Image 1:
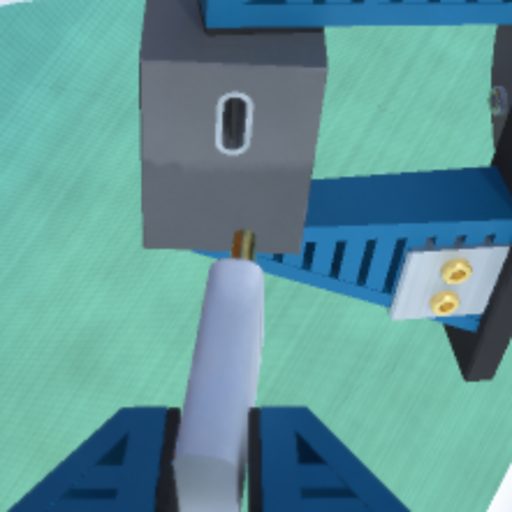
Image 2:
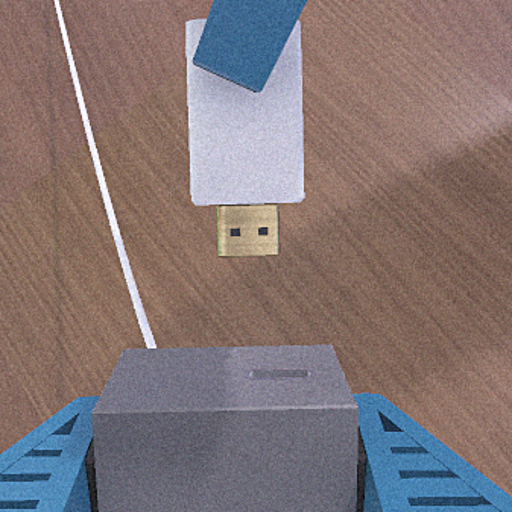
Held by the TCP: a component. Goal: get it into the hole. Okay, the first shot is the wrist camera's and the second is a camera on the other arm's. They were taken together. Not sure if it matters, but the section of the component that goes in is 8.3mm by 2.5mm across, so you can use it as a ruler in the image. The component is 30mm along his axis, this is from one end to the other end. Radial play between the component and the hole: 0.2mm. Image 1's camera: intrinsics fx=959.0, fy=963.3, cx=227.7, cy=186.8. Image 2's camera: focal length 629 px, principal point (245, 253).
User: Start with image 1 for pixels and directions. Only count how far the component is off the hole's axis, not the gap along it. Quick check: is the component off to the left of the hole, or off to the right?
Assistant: It's off to the right.
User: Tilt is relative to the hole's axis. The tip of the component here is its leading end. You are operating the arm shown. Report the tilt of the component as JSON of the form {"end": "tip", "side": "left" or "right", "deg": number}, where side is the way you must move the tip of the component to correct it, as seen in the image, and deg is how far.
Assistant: {"end": "tip", "side": "left", "deg": 7.0}
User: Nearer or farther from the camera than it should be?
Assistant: farther
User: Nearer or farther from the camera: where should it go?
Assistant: nearer
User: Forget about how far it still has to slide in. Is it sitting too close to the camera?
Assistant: No
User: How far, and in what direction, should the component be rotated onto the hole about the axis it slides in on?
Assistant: 4.1 degrees clockwise
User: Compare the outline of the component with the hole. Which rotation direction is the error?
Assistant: Counterclockwise
